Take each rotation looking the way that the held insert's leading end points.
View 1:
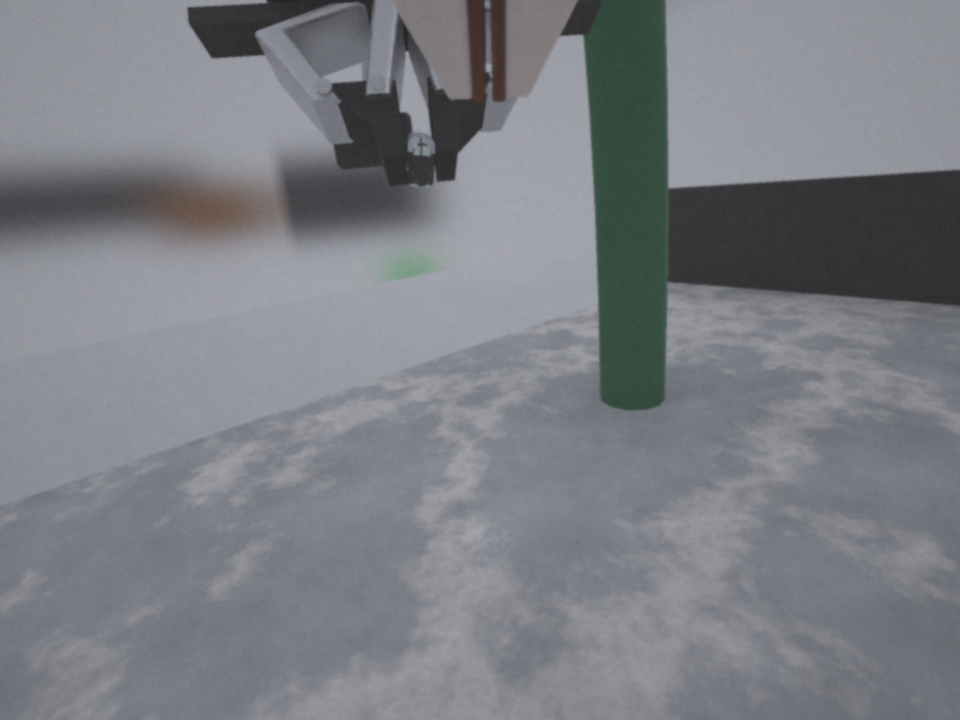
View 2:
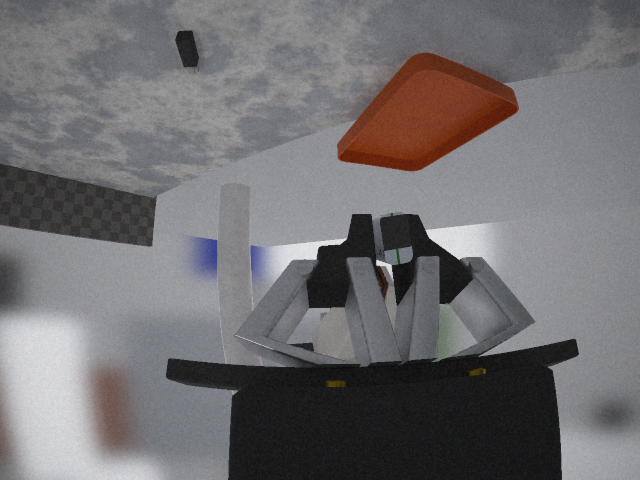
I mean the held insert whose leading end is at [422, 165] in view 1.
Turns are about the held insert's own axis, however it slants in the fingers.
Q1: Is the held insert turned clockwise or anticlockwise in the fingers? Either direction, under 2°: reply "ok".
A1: Anticlockwise

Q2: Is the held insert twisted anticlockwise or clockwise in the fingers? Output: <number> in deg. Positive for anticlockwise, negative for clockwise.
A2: 9

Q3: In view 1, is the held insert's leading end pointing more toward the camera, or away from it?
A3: Toward
